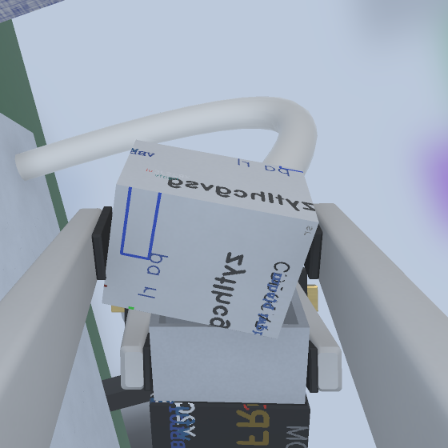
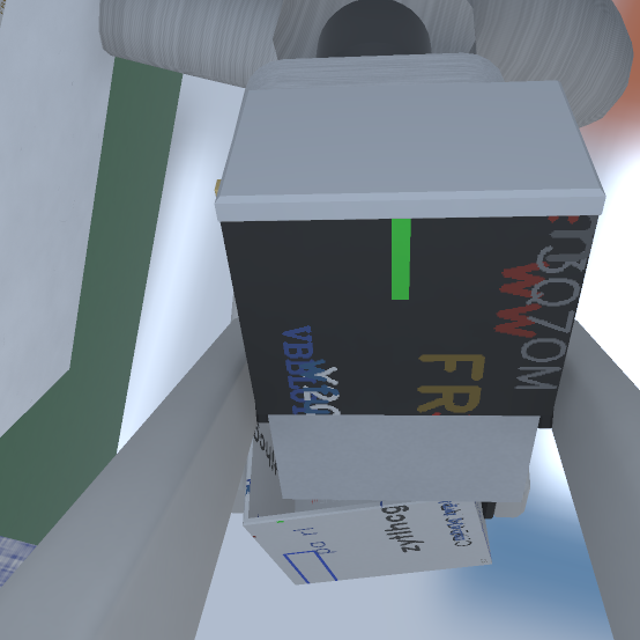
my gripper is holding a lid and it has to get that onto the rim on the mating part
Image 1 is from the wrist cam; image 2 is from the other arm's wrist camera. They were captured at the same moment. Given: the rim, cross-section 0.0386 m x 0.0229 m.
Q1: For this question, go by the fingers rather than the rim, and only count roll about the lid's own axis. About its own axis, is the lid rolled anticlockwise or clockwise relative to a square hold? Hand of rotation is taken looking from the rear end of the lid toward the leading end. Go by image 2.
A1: clockwise
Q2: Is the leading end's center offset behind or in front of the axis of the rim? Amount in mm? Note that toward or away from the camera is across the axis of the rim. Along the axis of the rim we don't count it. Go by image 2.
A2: behind, 4.3 mm
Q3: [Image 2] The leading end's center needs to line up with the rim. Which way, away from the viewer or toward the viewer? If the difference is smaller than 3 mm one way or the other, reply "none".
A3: toward
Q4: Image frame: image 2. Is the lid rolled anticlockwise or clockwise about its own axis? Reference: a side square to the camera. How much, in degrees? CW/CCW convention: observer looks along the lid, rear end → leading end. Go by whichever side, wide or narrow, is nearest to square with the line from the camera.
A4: anticlockwise, 22 deg
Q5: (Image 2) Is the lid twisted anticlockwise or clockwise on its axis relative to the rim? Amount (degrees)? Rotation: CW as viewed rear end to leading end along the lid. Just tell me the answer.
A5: clockwise, 2 deg
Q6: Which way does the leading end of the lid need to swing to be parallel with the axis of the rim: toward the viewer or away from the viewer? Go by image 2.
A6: away
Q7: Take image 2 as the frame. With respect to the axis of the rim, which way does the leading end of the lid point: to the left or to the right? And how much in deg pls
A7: left, 12 deg
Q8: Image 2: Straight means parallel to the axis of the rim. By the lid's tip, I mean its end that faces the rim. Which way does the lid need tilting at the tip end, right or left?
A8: Right
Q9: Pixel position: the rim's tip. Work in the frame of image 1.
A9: (225, 301)
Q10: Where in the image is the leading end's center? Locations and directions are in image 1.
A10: (191, 288)
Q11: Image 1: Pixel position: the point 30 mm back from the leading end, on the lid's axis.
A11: (215, 183)
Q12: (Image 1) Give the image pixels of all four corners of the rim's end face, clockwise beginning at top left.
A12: (156, 280), (293, 280), (309, 327), (148, 326)
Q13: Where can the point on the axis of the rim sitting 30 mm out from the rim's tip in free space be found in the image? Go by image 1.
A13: (225, 194)
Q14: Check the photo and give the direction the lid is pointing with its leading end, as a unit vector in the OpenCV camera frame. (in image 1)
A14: [-0.13, 0.86, 0.49]
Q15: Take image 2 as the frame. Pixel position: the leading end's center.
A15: (351, 445)
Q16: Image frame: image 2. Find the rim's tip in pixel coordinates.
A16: (398, 442)
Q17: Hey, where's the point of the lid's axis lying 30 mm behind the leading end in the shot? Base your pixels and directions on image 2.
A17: (385, 512)
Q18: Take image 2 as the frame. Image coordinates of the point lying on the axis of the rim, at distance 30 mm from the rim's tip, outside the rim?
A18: (397, 532)
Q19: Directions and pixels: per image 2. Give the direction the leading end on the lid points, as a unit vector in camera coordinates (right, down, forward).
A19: [-0.27, -0.63, -0.73]
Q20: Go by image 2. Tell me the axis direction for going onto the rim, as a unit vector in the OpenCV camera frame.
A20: [-0.06, -0.74, -0.67]
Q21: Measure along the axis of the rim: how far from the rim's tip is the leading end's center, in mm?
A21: 6.5 mm
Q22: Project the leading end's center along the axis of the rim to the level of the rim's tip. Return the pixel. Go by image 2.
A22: (349, 423)
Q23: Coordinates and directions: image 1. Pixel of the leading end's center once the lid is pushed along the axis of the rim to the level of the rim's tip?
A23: (192, 310)
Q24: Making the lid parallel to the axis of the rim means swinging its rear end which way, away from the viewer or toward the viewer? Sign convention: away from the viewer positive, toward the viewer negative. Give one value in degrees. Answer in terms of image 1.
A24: +7
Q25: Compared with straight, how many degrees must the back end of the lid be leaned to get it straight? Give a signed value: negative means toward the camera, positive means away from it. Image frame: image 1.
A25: +7°
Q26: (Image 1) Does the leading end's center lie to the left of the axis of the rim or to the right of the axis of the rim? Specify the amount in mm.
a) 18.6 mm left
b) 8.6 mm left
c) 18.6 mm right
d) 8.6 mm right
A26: b
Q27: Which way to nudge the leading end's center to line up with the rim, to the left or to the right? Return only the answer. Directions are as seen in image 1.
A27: right
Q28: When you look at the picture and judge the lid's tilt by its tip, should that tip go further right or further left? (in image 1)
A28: The tip should go further right.
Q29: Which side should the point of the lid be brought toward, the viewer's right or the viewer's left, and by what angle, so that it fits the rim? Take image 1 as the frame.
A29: The viewer's right, 12°
